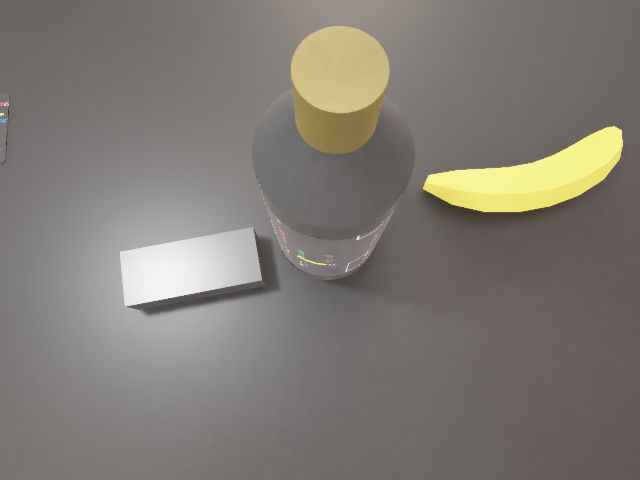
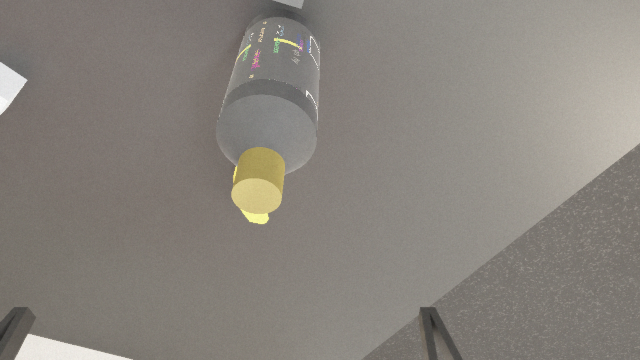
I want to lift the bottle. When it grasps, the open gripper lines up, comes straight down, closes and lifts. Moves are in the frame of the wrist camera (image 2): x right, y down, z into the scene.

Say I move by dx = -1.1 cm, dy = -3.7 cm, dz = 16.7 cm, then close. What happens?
It's held firmly, and lifts cleanly.
